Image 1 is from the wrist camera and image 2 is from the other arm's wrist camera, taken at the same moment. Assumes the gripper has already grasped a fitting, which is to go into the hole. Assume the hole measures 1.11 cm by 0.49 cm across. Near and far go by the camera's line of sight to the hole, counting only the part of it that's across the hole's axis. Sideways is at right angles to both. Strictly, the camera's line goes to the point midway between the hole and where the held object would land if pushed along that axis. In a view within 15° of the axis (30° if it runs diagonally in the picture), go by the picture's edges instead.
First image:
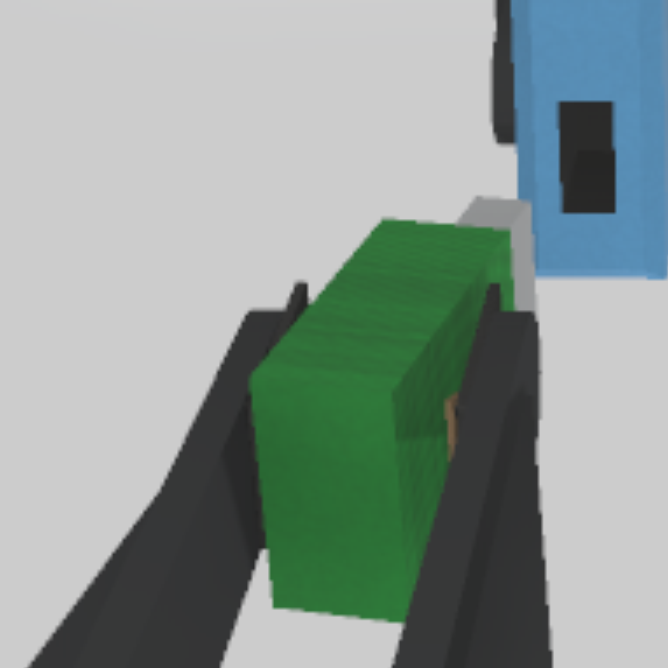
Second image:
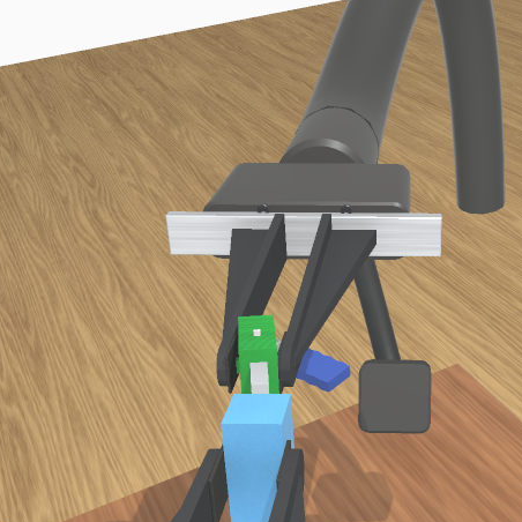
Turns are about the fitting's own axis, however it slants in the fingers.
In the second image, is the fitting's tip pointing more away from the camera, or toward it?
Toward

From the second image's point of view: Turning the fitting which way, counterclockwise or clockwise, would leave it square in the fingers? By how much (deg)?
Counterclockwise, 1°

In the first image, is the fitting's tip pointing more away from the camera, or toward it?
Away
